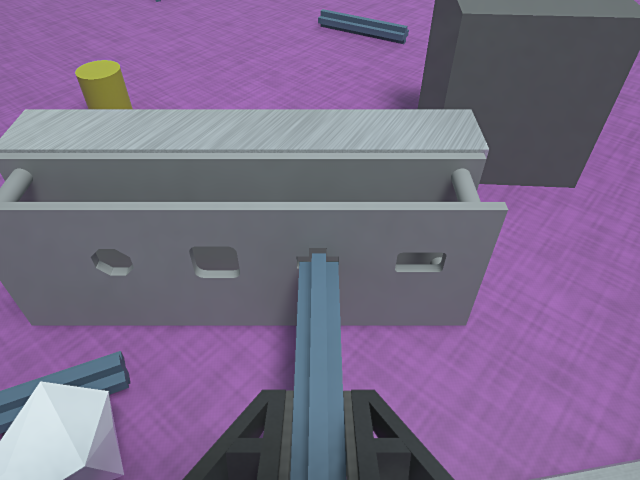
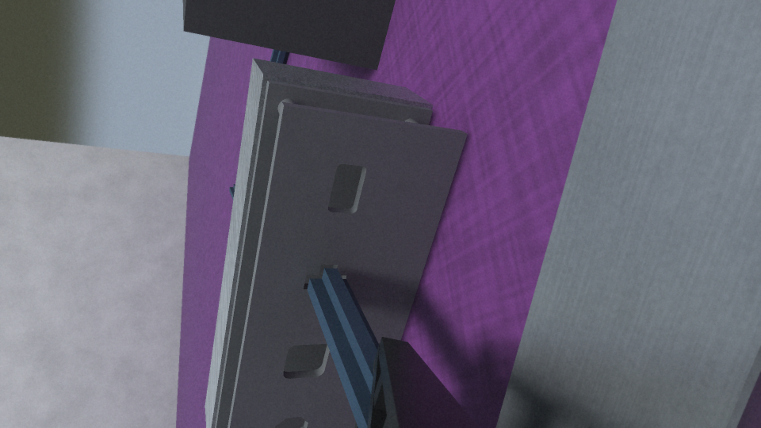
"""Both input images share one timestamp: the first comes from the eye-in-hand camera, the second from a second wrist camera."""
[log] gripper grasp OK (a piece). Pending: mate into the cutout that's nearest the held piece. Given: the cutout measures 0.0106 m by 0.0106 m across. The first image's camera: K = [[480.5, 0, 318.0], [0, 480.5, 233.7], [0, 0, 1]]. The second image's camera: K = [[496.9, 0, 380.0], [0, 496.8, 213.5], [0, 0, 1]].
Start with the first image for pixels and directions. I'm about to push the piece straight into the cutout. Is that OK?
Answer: Yes. It's lined up and straight, so guide it straight in.
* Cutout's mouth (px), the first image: (317, 262)
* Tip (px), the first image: (318, 266)
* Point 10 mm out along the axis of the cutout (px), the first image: (317, 293)
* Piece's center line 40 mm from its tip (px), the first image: (318, 422)
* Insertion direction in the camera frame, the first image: [0.00, -0.70, 0.72]
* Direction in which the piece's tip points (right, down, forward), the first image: [0.00, -0.70, 0.72]
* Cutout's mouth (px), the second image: (325, 282)
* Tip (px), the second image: (327, 284)
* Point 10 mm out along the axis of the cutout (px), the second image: (335, 306)
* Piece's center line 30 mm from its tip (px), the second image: (364, 369)
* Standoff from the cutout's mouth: 1.2 mm
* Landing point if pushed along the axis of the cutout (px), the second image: (325, 281)
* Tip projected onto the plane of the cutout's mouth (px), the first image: (318, 262)
